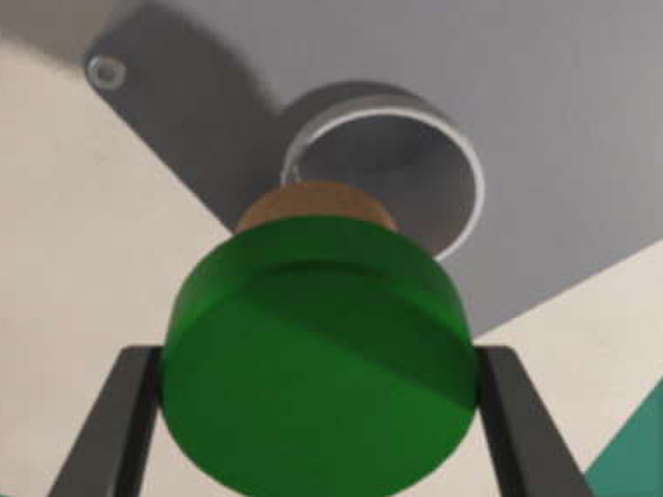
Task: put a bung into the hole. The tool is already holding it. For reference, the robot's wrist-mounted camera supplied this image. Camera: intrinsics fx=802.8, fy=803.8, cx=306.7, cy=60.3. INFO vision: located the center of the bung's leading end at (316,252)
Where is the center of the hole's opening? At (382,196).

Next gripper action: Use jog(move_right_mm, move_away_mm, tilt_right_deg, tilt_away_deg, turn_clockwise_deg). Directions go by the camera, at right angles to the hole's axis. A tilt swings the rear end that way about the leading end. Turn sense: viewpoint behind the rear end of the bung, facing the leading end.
jog(11.8, -9.5, -1, 2, 0)

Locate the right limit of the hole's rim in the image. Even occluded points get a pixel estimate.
(476,192)

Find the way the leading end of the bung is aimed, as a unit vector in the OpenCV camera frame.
[0.00, -0.38, 0.92]

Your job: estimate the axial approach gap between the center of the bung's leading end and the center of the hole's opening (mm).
2.0 mm
